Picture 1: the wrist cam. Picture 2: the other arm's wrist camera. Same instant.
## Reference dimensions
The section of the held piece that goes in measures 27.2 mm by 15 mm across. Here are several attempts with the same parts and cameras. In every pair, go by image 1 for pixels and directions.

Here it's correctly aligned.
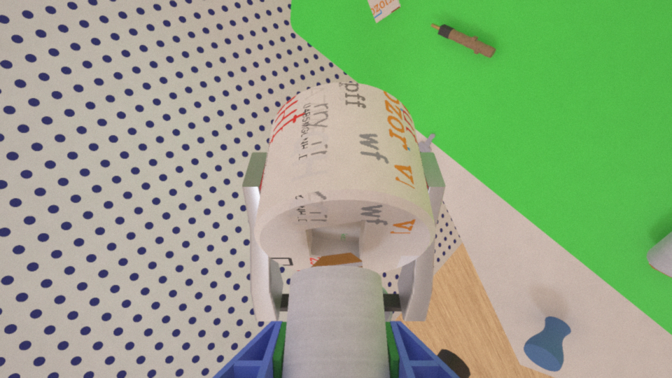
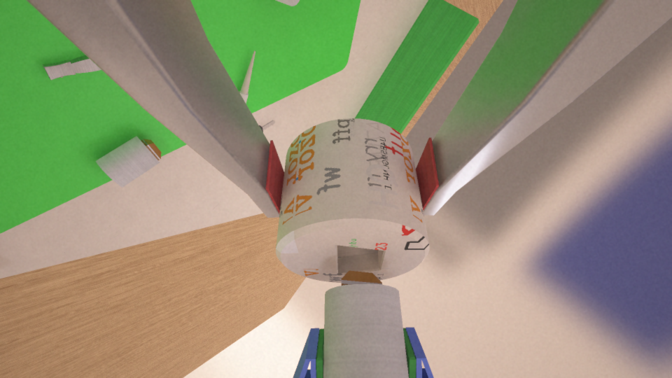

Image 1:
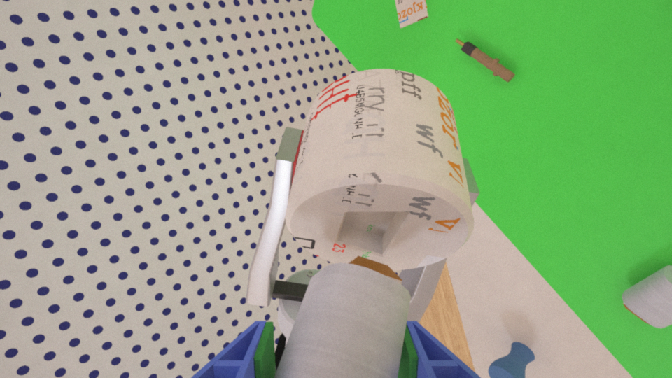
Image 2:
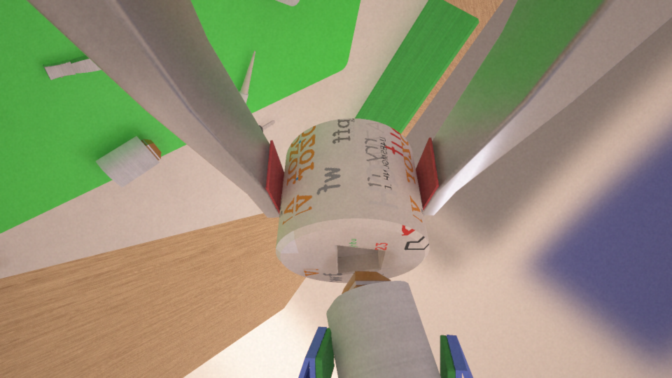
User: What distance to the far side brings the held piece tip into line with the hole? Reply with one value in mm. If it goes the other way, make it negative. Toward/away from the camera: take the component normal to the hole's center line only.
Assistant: -6.3

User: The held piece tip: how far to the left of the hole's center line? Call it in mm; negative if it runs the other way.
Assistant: +1.1

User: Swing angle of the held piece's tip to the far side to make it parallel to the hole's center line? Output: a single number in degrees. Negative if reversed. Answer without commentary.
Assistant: -2

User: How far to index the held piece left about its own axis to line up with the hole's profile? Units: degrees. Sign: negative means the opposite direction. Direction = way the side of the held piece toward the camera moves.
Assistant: +15
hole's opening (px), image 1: (368, 232)
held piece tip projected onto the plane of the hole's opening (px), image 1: (364, 241)
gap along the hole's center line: 9.3 mm

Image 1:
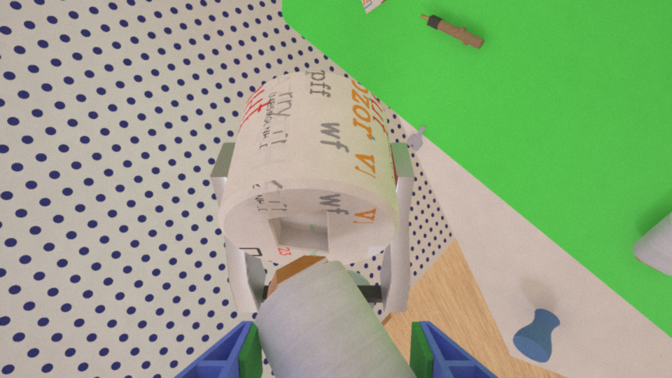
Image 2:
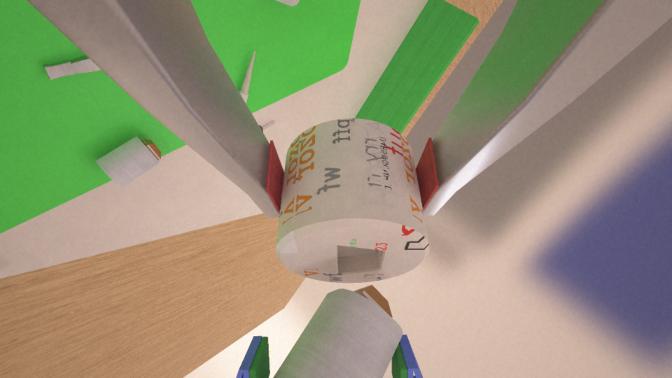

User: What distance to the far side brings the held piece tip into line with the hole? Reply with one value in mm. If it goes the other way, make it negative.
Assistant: -0.8

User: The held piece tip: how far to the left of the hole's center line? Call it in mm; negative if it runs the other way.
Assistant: +4.3

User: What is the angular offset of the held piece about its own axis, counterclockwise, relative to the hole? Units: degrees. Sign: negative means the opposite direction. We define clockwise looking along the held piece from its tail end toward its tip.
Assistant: -23
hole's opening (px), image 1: (301, 234)
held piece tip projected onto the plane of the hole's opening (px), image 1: (288, 234)
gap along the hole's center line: 13.7 mm

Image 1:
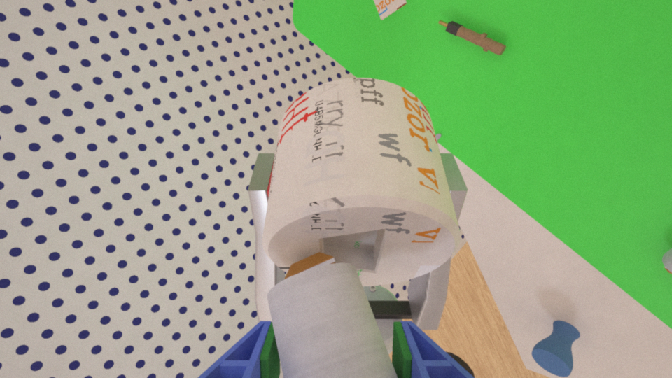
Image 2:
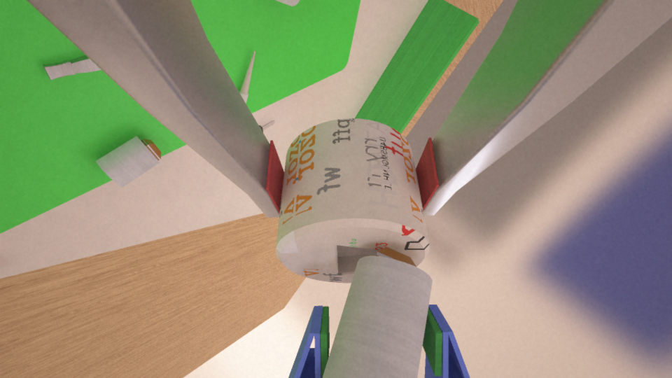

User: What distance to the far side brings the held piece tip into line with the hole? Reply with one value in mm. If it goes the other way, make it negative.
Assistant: -6.4

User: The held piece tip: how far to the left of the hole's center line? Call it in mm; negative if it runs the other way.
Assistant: +14.1

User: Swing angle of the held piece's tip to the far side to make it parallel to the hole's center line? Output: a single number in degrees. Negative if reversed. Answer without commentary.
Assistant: 0

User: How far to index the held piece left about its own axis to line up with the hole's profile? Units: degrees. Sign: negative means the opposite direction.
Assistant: 0
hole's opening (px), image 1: (351, 253)
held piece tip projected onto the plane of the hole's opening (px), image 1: (307, 261)
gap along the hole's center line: 1.7 mm
